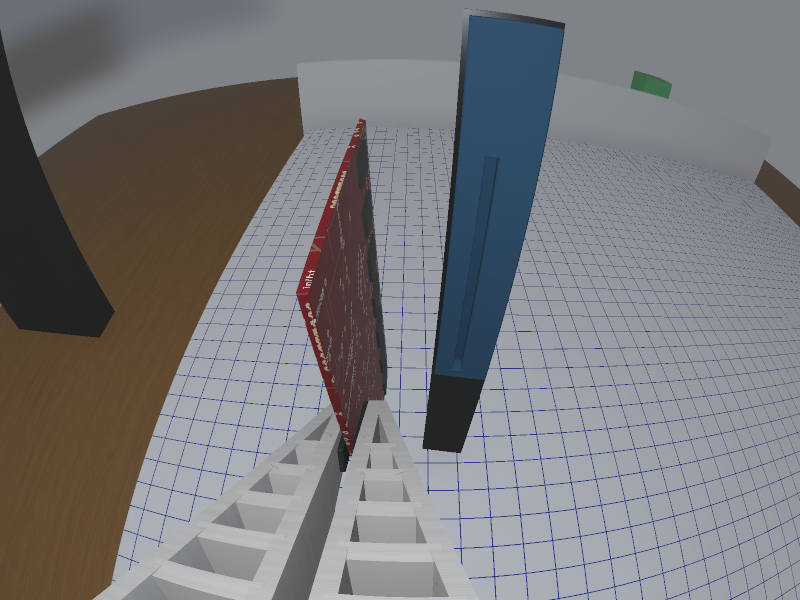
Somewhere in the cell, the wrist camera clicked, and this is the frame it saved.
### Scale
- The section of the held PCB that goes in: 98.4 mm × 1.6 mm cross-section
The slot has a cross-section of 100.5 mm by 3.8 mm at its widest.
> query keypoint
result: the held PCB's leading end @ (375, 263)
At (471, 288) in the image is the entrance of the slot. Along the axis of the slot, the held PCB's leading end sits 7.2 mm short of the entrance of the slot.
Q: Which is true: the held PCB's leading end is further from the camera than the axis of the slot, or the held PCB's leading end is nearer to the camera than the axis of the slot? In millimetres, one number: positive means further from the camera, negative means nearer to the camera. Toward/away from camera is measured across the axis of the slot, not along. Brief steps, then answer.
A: Leading end at (375, 263), slot at (471, 288)
Gap along the axis ≈ 7.2 mm
Pushed straight in, it lands at (380, 250)
Its miss has a component of 21.1 px nearer to the camera
Scale that way ≈ 2.19 px/mm
Offset = 21.1 / 2.19 = 9.6 mm
=> -9.6
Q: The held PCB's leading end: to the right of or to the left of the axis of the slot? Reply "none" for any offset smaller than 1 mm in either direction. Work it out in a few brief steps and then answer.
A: Leading end at (375, 263), slot at (471, 288)
Gap along the axis ≈ 7.2 mm
Pushed straight in, it lands at (380, 250)
Its miss has a component of 97.4 px to the left
Scale that way ≈ 2.86 px/mm
Offset = 97.4 / 2.86 = 34.1 mm
=> Left
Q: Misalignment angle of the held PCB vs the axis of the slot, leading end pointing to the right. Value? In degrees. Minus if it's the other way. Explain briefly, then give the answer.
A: Leading end at (375, 263)
50 mm back along its center line: (361, 394)
If it were straight, that would be at (334, 392)
The difference has a component of 27.5 px to the right
At about 4.06 px/mm, that's 27.5 / 4.06 = 6.8 mm
Its tail end leans asin(6.8 / 50) = 8° that way, so its leading end points to the left
=> -8
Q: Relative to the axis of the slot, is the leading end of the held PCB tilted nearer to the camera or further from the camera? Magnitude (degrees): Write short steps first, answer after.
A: Leading end at (375, 263)
50 mm back along its center line: (361, 394)
If it were straight, that would be at (334, 392)
The difference has a component of 2.4 px nearer to the camera
At about 2.09 px/mm, that's 2.4 / 2.09 = 1.1 mm
Its tail end leans asin(1.1 / 50) = 1° that way, so its leading end points further from the camera
=> 1 degree further
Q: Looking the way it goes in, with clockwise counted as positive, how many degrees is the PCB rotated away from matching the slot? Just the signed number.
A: -2
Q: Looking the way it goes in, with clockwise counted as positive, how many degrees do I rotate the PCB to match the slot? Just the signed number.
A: +2
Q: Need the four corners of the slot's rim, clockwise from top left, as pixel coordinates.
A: (485, 159), (498, 160), (460, 369), (452, 368)
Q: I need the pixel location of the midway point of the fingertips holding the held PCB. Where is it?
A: (361, 410)
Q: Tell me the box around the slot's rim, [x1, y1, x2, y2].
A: [452, 159, 498, 369]
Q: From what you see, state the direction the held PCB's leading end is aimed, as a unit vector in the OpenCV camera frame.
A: [0.01, -0.70, 0.71]
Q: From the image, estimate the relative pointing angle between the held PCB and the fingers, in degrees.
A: 29
